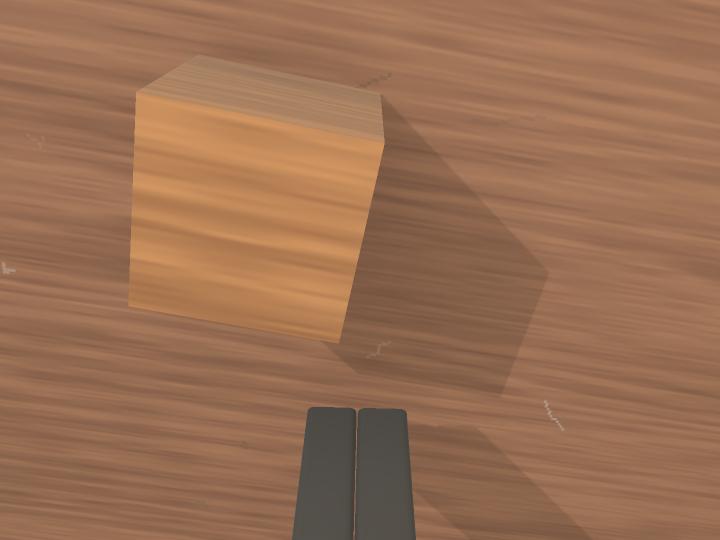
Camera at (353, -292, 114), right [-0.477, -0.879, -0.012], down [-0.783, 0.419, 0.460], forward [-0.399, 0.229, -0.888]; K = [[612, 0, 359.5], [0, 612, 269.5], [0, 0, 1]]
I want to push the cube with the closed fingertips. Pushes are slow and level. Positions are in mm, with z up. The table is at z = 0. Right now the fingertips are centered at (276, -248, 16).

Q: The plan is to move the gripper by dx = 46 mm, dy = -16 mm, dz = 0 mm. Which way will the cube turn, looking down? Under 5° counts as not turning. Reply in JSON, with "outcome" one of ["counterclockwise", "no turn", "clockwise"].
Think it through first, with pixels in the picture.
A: The push goes from (356, 431) to (309, 219).
In the picture, it goes mostly up.
The center of mass is at (264, 190).
The push's line passes right of the center of mass.
Pushing up, right of the center of mass, turns it counterclockwise.
Answer: {"outcome": "counterclockwise"}
